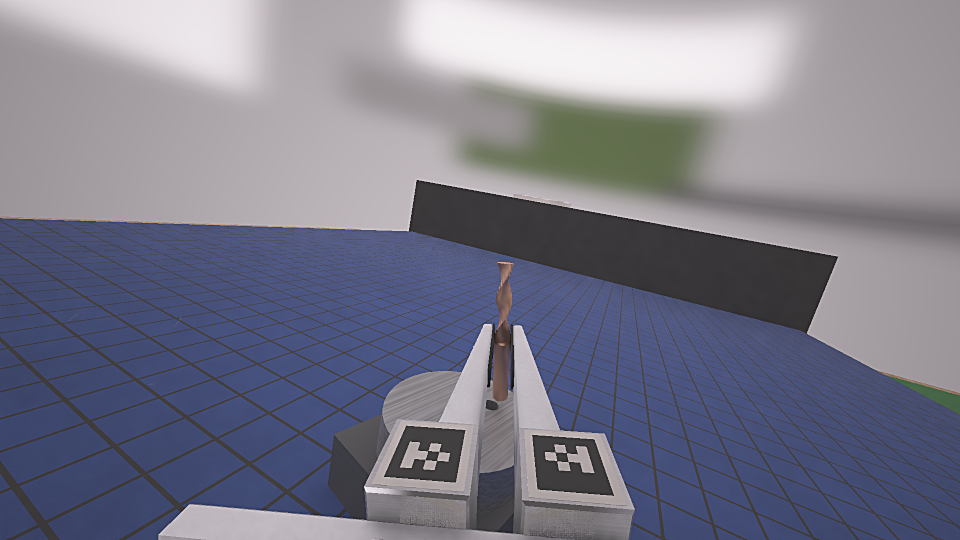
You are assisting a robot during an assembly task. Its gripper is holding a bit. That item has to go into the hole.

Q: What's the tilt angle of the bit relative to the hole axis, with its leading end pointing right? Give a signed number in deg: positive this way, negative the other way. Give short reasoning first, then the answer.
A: Leading end at (499, 397)
50 mm back along its center line: (504, 296)
If it were straight, that would be at (523, 296)
The difference has a component of 18.6 px left
At about 2.3 px/mm, that's 18.6 / 2.3 = 8.1 mm
Its top leans asin(8.1 / 50) = 9° that way, so its leading end points right
So: 9
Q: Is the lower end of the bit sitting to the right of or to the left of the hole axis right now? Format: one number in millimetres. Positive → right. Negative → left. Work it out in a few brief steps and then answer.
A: Leading end at (499, 397), hole at (490, 405)
Gap along the axis ≈ 2.8 mm
Pushed straight in, it lands at (498, 402)
Its miss has a component of 7.4 px right
Scale that way ≈ 2.16 px/mm
Offset = 7.4 / 2.16 = 3.4 mm
So: 3.4
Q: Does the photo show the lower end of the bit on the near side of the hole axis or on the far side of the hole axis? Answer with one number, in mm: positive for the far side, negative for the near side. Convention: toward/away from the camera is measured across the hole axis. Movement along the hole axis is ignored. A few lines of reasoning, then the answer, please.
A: Leading end at (499, 397), hole at (490, 405)
Gap along the axis ≈ 2.8 mm
Pushed straight in, it lands at (498, 402)
Its miss has a component of 4.4 px to the far side
Scale that way ≈ 1.21 px/mm
Offset = 4.4 / 1.21 = 3.6 mm
So: 3.6
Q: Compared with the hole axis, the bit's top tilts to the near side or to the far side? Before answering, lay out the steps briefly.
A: If it were straight, the bit would be seen about 59° from end-on
It's seen about 55° from end-on
Its top leans 59 - 55 = 4° to the near side, so its leading end points to the far side
So: Near side
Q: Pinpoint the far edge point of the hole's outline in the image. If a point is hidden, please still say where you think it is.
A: (491, 400)
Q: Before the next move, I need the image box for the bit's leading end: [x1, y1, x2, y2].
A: [493, 393, 506, 401]
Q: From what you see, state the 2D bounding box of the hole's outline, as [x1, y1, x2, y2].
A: [482, 400, 498, 410]
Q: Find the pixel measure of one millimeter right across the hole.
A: 2.2
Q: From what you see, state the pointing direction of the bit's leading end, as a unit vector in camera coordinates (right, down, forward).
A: [-0.02, 0.97, 0.24]
